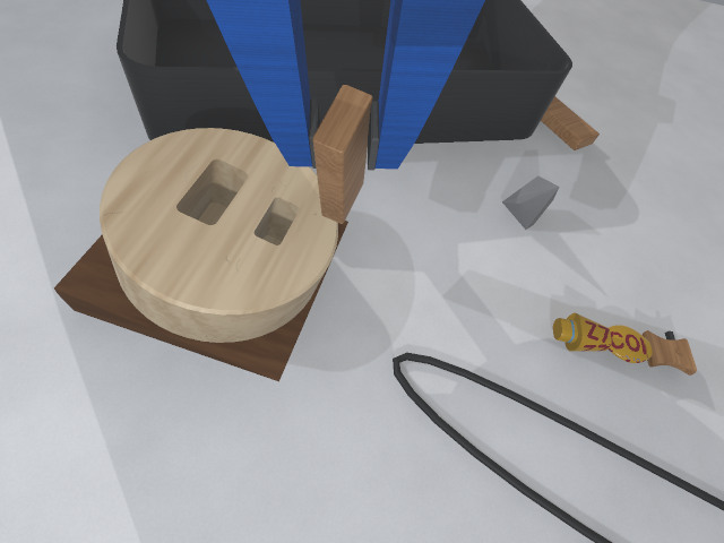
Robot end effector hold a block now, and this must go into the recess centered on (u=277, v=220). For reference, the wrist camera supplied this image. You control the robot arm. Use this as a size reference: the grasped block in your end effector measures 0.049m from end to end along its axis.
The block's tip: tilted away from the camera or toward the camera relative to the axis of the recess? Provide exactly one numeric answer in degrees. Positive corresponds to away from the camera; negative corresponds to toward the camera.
+18
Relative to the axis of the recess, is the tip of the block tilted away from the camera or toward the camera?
away
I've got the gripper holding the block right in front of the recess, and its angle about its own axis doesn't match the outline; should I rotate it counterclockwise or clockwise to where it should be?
Rotate it 4° counterclockwise.
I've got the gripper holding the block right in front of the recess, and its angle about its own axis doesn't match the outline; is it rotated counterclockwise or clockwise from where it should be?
It's rotated 4° clockwise from where it should be.
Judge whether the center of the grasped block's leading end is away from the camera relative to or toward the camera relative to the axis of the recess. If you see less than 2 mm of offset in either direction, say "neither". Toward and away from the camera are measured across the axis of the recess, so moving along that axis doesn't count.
away
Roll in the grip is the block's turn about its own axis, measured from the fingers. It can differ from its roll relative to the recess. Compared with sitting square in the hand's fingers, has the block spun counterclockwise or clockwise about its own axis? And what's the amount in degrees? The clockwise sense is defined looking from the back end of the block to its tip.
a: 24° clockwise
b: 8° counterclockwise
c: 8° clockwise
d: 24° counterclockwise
a
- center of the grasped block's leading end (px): [342, 198]
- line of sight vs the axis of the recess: 36°
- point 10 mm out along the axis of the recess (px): [281, 205]
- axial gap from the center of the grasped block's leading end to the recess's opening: 16.3 mm
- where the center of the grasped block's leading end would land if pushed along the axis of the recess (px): [331, 222]
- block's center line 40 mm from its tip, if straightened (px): [381, 116]
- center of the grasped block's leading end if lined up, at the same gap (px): [284, 194]
